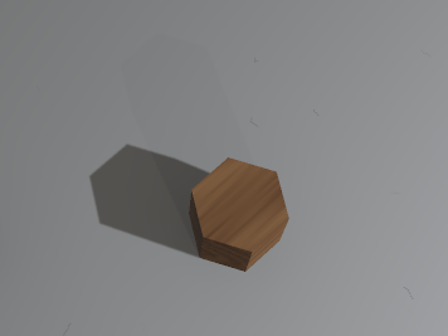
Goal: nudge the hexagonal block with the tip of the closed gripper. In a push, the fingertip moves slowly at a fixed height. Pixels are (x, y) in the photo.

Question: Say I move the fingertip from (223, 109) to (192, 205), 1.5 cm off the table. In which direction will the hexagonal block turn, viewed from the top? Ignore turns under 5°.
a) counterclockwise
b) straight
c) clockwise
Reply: a
